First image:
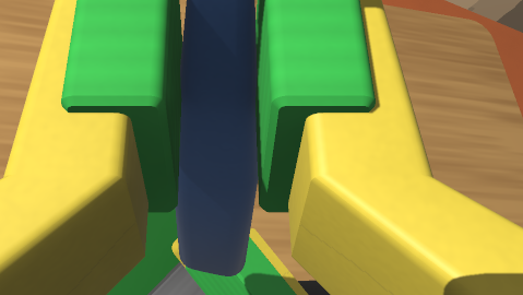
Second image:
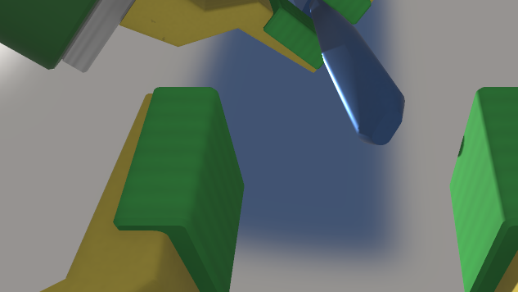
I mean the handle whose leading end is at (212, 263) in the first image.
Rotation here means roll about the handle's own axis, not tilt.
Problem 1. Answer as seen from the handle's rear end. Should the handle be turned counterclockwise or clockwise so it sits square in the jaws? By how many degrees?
11° counterclockwise
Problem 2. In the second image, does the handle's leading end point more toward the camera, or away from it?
toward
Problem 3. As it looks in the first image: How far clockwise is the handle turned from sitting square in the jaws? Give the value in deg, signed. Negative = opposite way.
11
